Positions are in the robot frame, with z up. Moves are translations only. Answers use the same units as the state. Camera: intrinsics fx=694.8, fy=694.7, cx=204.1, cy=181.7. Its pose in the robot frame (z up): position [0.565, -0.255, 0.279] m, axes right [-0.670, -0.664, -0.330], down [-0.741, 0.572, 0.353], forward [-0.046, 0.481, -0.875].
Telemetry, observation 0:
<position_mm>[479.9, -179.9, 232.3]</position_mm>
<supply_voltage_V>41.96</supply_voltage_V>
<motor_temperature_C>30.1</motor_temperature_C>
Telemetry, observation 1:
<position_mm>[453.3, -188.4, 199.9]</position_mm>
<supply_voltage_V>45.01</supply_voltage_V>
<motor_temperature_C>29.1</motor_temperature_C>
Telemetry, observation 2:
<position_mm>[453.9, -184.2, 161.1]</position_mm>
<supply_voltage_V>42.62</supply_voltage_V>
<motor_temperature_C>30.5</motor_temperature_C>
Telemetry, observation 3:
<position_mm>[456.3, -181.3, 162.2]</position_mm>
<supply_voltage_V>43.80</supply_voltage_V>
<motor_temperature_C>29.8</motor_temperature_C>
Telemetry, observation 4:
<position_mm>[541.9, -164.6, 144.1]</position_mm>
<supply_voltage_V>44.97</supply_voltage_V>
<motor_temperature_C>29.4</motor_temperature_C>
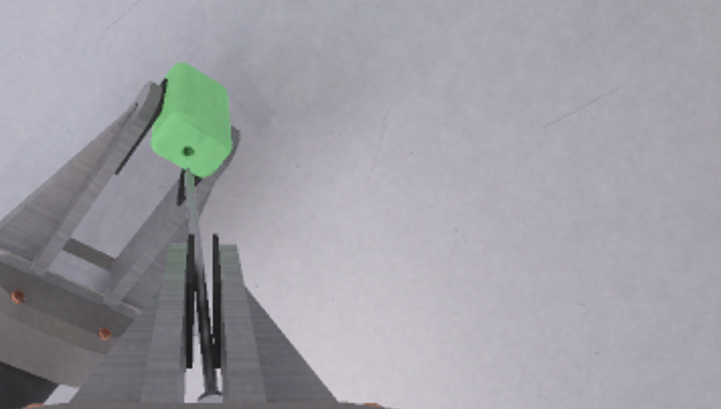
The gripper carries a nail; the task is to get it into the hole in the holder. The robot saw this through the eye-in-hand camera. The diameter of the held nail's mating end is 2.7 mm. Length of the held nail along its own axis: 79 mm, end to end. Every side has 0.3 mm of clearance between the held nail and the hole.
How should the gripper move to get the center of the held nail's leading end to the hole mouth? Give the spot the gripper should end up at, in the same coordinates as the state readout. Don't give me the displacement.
[545.0, -165.3, 139.2]

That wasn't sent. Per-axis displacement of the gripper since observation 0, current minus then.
[62.0, 15.3, -88.2]

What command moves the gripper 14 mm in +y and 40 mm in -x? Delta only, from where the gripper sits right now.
[-40.0, 14.0, 0.0]
